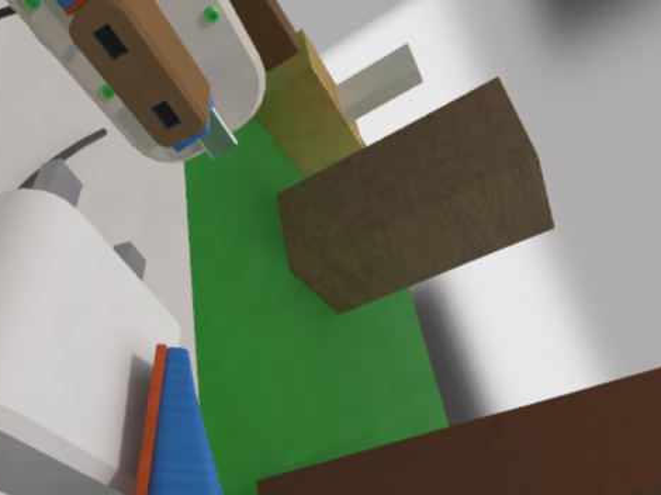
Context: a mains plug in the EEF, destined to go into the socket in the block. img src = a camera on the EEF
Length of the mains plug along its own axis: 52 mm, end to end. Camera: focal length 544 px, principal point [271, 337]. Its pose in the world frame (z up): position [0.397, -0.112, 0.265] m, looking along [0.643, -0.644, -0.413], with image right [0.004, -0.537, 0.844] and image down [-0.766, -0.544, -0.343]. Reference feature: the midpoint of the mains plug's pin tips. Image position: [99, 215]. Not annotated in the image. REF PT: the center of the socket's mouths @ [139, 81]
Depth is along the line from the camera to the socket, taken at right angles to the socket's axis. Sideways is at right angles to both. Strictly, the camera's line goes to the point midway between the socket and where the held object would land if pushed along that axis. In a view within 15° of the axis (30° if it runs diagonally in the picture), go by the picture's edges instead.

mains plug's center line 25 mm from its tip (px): [70, 321]
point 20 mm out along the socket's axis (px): [130, 129]
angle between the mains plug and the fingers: 7°
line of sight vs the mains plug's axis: 48°
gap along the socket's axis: 52 mm
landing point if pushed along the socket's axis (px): [131, 68]
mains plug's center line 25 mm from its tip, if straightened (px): [77, 318]
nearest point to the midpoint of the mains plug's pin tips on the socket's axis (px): [110, 227]
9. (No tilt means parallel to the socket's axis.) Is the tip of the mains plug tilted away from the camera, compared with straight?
No
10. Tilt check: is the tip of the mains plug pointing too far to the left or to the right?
right
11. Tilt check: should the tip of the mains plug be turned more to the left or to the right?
left
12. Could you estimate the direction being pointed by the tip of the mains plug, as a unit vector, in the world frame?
[0.99, 0.10, 0.09]
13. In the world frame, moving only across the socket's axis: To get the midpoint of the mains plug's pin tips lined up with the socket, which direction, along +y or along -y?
-y
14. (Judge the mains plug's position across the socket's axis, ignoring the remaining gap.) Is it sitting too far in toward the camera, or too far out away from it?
Too far in toward the camera
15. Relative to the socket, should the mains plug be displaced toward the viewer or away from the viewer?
Away from the viewer
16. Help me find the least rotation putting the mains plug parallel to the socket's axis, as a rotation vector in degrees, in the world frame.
[0, 4, 0]
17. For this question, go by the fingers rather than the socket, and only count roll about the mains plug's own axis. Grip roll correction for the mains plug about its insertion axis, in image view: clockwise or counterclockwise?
clockwise
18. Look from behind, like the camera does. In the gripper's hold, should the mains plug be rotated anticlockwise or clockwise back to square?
It should be rotated clockwise by 26 degrees.
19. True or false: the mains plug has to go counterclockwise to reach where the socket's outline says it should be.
True.
